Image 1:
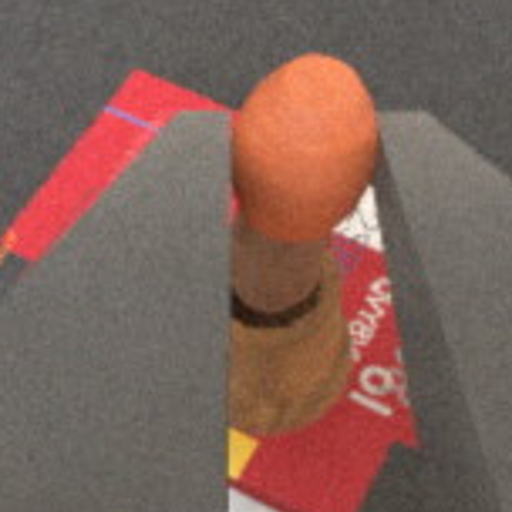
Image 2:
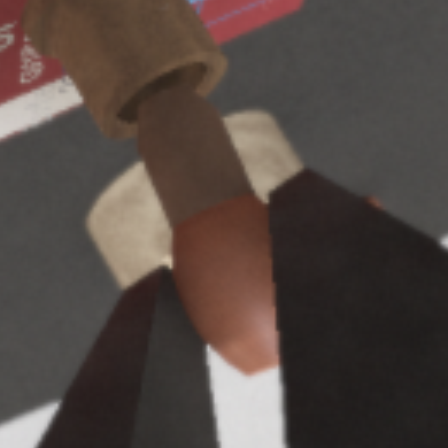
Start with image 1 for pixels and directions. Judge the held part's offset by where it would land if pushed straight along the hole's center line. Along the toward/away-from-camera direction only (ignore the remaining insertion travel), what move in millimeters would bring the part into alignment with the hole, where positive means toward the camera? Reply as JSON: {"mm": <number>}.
{"mm": -2}
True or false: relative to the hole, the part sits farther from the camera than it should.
False
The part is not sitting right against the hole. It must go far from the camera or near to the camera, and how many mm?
Far from the camera, by 2 mm.
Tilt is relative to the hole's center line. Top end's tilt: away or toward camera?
away
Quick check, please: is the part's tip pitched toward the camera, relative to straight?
Yes
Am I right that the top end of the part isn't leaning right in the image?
No
